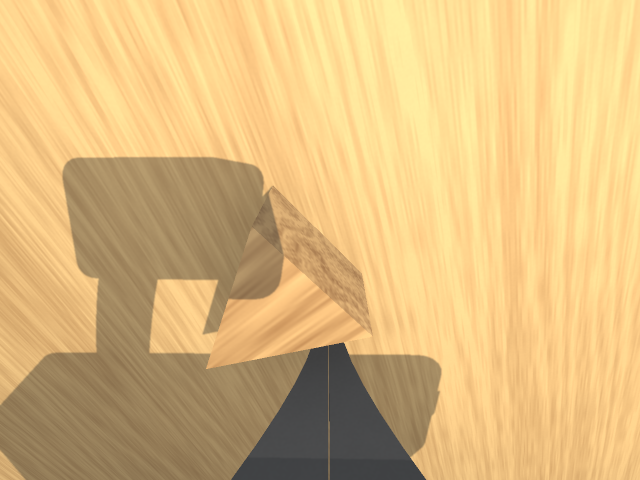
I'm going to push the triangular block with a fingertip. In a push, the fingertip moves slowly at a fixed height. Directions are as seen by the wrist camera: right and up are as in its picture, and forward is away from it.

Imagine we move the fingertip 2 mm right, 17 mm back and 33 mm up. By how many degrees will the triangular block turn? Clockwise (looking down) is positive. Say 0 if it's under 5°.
-54

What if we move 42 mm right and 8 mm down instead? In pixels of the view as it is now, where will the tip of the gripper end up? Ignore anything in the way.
(455, 366)
